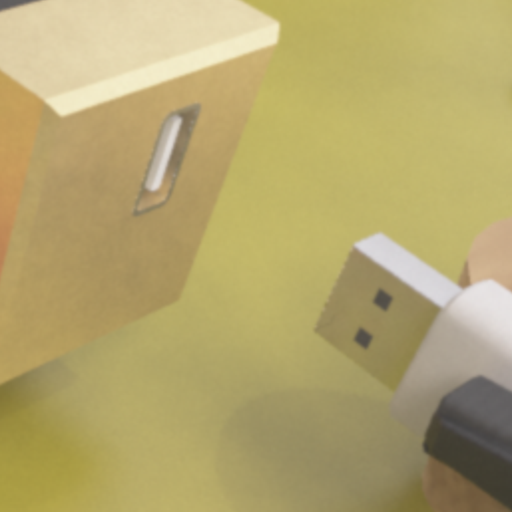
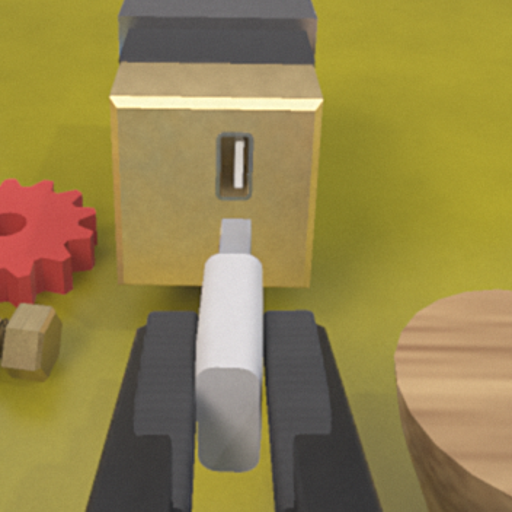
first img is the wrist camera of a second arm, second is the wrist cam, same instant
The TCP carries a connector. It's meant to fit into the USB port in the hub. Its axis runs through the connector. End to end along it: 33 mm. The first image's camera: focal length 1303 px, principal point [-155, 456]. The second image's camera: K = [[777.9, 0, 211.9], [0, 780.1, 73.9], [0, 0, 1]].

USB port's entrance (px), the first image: [166, 160]
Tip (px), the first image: [344, 282]
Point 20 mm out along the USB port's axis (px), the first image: [299, 251]
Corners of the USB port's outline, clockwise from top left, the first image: [166, 118], [197, 107], [165, 200], [136, 212]
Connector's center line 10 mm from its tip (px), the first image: [419, 336]
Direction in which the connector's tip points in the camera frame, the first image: [-0.57, -0.63, 0.53]
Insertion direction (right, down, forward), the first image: [-0.61, -0.61, 0.51]
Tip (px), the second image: [236, 251]
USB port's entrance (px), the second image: [234, 167]
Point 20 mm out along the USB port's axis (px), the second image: [236, 228]
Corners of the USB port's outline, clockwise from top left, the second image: [220, 135], [249, 136], [247, 197], [219, 196]
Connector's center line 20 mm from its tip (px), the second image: [232, 343]
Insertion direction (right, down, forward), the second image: [0.01, -0.38, 0.92]
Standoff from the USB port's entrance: 26.2 mm
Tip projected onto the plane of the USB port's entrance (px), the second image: [234, 166]
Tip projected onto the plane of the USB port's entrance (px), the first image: [166, 160]
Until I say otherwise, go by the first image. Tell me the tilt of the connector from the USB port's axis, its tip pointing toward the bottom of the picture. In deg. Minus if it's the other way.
-1.6
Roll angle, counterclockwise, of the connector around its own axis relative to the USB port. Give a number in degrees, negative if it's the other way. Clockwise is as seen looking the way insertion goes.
1.7
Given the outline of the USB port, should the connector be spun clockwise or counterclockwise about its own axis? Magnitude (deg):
Clockwise, 1.7 degrees
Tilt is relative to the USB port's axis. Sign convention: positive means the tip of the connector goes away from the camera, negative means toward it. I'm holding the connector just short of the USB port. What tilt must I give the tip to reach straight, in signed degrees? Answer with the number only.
-2.2
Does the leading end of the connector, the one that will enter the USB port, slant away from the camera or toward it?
away
